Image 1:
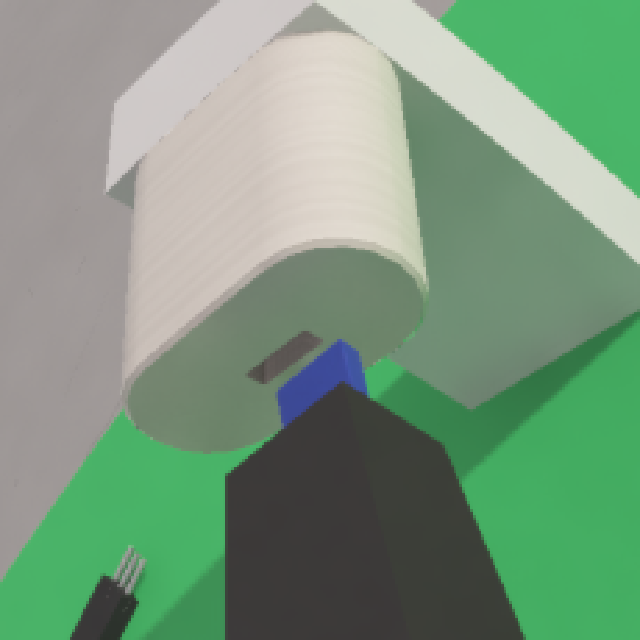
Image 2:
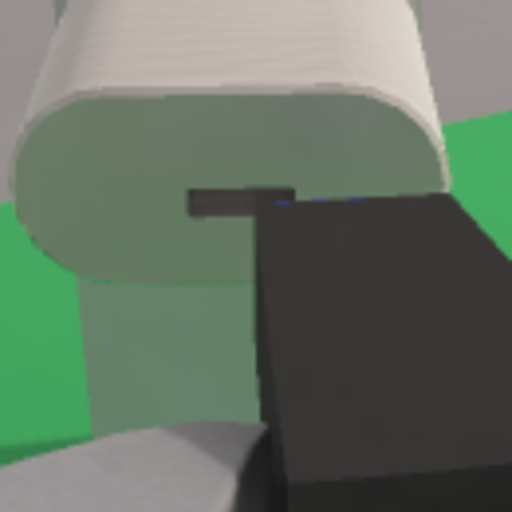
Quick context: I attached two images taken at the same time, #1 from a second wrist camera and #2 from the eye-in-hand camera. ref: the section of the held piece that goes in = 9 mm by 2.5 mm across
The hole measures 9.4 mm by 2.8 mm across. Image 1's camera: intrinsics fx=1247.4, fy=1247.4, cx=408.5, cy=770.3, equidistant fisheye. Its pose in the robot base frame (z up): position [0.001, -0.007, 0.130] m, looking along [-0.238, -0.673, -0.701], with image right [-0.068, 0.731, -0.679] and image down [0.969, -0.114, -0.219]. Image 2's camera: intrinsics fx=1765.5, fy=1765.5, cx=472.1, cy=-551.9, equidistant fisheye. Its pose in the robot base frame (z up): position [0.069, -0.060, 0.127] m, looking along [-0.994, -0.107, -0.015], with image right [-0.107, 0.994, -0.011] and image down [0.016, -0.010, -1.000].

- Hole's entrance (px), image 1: (283, 358)
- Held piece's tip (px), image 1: (316, 370)
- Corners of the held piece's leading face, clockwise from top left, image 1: (277, 390), (339, 338), (356, 349), (294, 400)
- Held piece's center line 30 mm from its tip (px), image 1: (369, 622)
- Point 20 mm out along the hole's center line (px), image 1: (291, 514)
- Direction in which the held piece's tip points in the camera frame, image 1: [-0.19, -0.88, 0.44]
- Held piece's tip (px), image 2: (326, 211)
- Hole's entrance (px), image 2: (241, 202)
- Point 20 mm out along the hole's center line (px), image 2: (236, 311)
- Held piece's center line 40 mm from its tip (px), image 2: (431, 477)
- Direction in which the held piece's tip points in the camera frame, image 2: [-0.23, -0.02, 0.97]
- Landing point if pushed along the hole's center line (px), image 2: (324, 172)
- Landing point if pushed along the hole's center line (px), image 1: (312, 310)

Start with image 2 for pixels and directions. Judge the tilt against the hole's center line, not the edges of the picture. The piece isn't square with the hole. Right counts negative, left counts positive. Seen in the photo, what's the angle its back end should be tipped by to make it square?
7.5°

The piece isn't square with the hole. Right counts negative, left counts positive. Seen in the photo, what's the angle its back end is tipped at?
-7.5°

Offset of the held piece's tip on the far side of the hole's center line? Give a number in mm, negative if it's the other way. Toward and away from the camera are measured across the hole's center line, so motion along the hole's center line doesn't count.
-3

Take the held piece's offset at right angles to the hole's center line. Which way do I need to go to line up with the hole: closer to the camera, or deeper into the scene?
Deeper into the scene.

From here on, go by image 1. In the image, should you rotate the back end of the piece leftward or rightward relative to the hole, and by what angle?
Leftward, 5.6°
